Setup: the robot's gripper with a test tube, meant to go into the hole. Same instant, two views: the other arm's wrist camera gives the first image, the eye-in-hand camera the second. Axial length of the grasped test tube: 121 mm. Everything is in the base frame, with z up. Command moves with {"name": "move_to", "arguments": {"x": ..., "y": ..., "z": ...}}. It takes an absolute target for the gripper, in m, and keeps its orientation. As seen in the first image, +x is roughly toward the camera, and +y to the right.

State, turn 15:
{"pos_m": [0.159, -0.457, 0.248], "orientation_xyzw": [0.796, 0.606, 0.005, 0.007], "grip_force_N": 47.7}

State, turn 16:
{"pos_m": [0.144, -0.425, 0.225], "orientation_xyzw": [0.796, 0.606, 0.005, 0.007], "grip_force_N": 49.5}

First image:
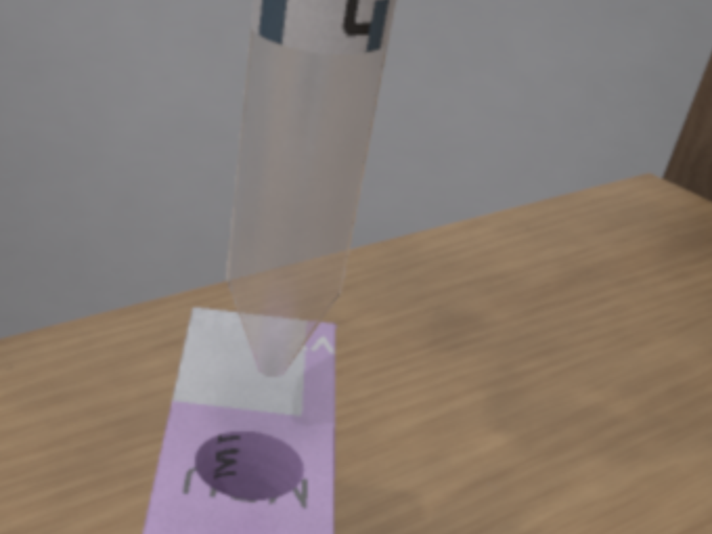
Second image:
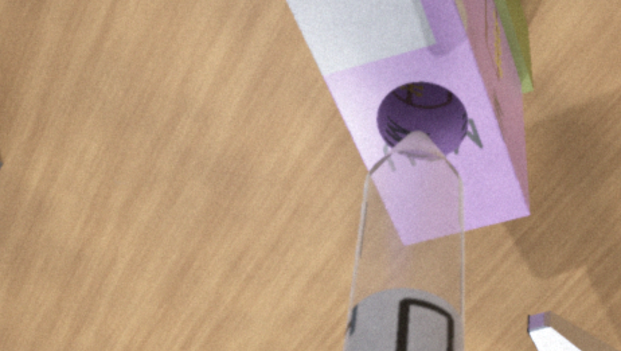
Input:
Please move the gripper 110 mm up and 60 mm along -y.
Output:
{"name": "move_to", "arguments": {"x": 0.144, "y": -0.485, "z": 0.335}}
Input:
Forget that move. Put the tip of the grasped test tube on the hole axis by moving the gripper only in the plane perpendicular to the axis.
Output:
{"name": "move_to", "arguments": {"x": 0.151, "y": -0.427, "z": 0.225}}
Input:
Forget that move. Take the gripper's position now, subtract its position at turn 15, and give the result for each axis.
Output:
[-0.015, 0.032, -0.023]
